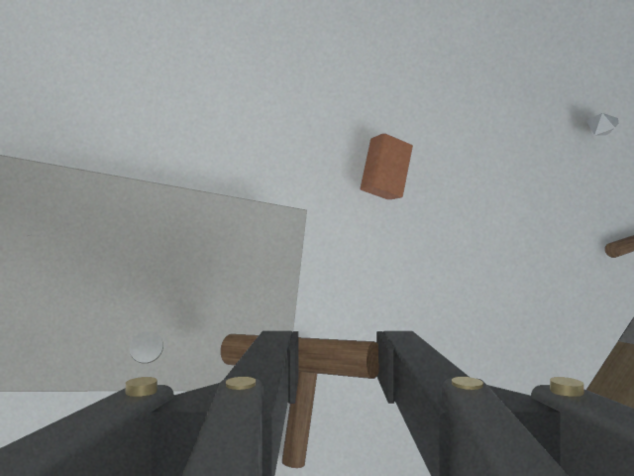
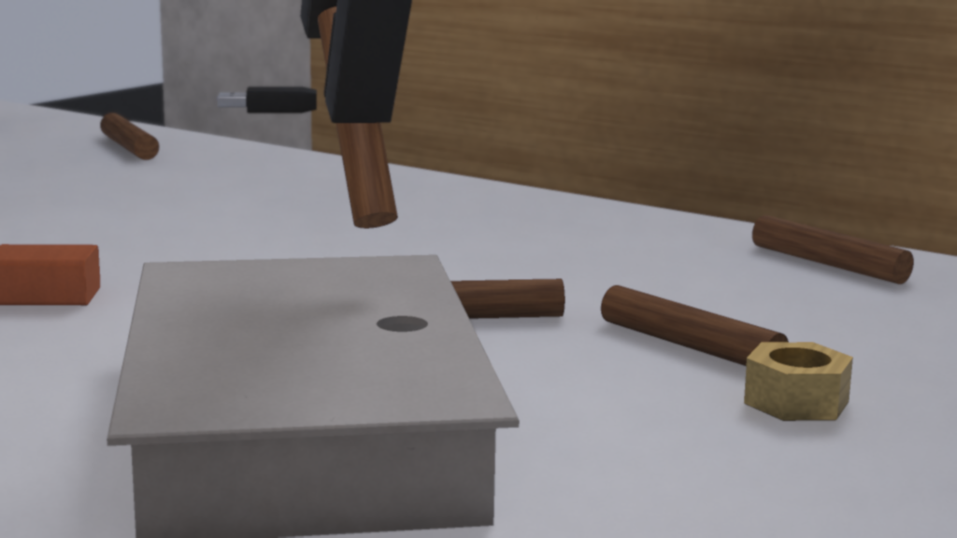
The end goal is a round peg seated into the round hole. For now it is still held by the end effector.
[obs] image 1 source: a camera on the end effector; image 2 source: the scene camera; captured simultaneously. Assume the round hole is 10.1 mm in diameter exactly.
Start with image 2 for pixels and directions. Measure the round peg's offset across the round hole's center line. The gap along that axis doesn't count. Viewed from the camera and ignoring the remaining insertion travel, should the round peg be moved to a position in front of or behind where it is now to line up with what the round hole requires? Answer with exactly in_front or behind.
in_front
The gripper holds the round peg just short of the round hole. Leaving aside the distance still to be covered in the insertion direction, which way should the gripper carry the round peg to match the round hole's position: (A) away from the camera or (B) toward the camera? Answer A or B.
B
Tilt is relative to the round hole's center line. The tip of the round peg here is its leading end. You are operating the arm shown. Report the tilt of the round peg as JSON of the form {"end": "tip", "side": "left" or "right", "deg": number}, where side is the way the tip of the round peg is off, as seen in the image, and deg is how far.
{"end": "tip", "side": "right", "deg": 10}
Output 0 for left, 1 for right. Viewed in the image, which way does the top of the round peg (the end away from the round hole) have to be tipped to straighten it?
1
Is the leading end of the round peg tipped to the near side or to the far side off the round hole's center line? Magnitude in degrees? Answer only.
near side, 34°
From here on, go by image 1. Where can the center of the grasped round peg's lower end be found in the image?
(230, 349)
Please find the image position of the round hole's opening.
(146, 347)
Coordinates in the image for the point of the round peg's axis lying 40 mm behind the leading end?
(347, 358)
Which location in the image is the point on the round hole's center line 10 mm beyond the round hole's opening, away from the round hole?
(149, 353)
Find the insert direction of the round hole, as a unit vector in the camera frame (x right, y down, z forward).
[-0.43, 0.03, 0.90]
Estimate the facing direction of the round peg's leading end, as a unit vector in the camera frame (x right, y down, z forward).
[-0.87, 0.06, 0.49]
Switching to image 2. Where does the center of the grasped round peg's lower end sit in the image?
(375, 220)
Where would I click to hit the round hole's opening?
(402, 323)
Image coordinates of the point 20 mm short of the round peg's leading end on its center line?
(359, 132)
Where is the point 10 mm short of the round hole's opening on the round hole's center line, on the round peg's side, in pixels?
(402, 274)
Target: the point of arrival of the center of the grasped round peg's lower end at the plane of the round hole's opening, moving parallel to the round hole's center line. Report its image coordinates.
(376, 290)
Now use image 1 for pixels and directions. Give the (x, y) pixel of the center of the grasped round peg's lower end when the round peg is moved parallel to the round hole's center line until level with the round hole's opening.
(219, 340)
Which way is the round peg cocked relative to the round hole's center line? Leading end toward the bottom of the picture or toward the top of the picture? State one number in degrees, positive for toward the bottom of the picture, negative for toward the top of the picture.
+3
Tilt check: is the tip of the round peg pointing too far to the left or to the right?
left
